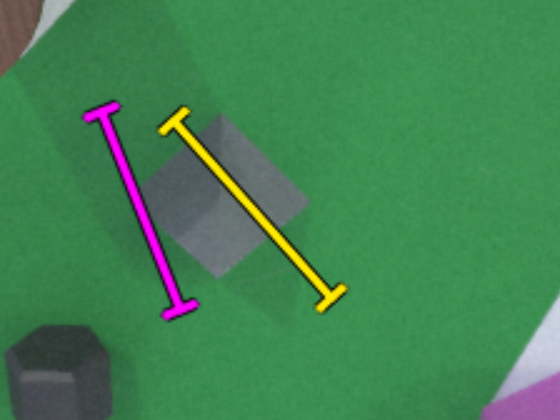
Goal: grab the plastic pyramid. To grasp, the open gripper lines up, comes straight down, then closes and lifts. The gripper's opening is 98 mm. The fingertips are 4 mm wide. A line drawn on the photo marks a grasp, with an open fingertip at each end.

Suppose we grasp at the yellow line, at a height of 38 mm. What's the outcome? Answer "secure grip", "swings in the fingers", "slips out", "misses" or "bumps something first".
misses
